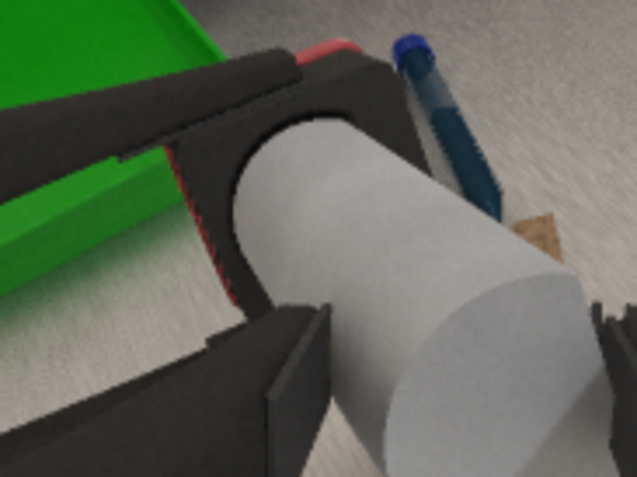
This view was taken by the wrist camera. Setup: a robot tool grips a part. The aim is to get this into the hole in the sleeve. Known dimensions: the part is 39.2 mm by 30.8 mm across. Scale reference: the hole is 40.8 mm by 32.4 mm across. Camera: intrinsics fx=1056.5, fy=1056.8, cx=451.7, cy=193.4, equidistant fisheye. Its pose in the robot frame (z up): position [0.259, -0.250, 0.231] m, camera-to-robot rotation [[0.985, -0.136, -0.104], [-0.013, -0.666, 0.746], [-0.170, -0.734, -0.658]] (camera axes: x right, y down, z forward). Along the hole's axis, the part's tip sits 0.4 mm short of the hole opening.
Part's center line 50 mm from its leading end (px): [395, 283]

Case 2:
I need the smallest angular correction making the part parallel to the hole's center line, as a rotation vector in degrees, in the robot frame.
[-1, 0, 0]

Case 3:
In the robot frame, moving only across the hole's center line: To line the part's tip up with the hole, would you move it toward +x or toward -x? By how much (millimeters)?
+x, 0.4 mm
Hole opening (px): [324, 206]
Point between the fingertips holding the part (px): [466, 360]
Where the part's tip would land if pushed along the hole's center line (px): [323, 209]

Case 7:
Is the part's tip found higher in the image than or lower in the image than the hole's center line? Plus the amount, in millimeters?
Lower, 0.6 mm

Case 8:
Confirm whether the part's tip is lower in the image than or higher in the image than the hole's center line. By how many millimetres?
Lower, 0.6 mm

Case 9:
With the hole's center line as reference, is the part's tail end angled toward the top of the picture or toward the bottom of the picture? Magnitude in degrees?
Down, 0.6°

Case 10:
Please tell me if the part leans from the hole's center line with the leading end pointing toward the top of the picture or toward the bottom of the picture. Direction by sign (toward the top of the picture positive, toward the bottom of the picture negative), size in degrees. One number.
0.6
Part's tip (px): [323, 209]
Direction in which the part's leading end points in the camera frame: [-0.36, -0.24, 0.90]

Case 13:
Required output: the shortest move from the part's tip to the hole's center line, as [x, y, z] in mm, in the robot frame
[0.4, 0.4, 0.4]
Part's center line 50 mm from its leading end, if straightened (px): [394, 280]
